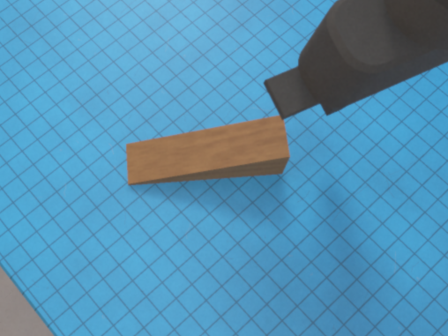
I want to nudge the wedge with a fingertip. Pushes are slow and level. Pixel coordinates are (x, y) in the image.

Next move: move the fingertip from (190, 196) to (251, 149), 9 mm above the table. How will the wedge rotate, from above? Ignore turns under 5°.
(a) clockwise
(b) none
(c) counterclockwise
c

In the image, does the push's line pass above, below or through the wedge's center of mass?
Below it

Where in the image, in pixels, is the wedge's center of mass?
(225, 152)

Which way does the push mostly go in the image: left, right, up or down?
right
